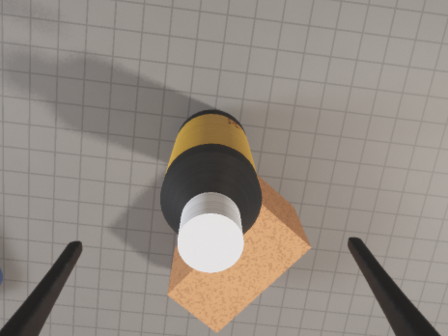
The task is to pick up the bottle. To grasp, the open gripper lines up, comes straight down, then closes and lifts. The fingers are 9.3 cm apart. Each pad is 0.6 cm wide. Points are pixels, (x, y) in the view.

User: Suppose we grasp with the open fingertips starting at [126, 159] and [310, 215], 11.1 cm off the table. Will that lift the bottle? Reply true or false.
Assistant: false
